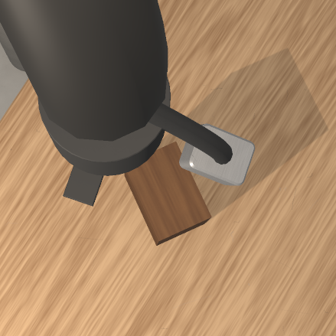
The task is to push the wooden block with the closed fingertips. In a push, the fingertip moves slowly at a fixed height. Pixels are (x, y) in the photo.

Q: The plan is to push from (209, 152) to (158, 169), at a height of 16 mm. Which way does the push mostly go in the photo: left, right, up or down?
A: left

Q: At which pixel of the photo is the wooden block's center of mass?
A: (165, 195)

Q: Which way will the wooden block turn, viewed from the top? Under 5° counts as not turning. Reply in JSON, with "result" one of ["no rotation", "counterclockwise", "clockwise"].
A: {"result": "counterclockwise"}
